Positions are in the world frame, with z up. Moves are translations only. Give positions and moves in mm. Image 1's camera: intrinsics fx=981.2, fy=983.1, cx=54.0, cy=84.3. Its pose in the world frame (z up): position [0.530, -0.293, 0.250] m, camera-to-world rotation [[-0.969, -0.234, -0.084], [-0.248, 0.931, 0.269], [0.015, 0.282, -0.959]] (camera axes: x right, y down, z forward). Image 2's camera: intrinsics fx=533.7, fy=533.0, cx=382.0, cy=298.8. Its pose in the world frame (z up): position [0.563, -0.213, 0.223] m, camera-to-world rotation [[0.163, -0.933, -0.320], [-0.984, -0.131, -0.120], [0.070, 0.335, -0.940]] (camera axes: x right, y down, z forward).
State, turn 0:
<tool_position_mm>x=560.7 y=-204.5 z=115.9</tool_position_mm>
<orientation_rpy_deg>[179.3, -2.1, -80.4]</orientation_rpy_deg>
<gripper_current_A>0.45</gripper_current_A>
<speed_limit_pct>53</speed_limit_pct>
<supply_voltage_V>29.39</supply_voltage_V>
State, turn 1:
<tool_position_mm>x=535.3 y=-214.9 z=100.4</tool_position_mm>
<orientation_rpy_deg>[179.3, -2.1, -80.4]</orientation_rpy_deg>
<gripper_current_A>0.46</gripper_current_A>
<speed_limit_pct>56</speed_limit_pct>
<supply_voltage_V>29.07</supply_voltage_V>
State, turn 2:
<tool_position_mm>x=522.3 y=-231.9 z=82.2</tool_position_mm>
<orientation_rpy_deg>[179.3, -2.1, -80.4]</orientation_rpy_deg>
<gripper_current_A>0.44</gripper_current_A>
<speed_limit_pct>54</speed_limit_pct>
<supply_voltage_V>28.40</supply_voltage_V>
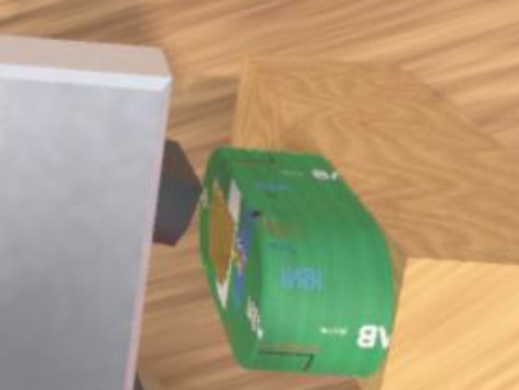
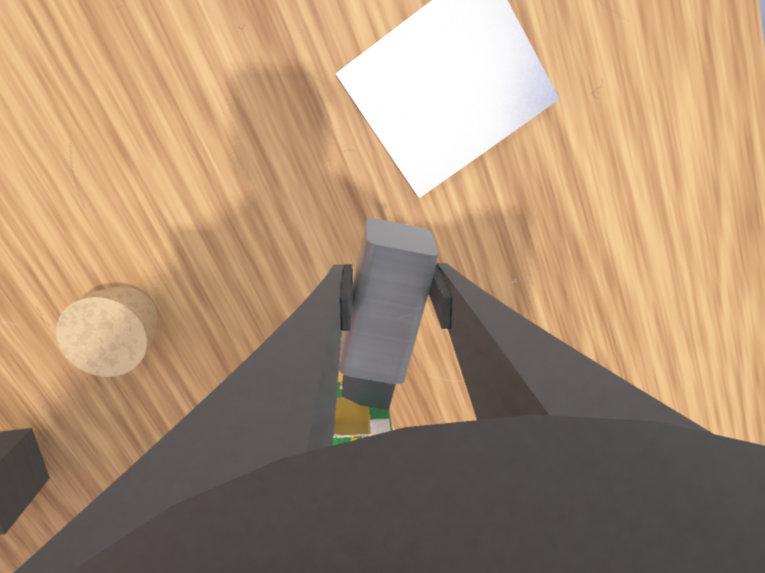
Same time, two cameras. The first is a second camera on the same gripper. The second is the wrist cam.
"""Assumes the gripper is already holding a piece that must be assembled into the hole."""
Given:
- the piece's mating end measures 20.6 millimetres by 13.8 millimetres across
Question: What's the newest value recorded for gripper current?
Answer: 0.44 A

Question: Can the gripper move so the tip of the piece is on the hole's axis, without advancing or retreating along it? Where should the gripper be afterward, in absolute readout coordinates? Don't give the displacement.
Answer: x=521.3 y=-225.9 z=84.7

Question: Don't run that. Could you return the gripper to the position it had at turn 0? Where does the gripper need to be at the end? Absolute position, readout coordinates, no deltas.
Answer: x=560.7 y=-204.5 z=115.9
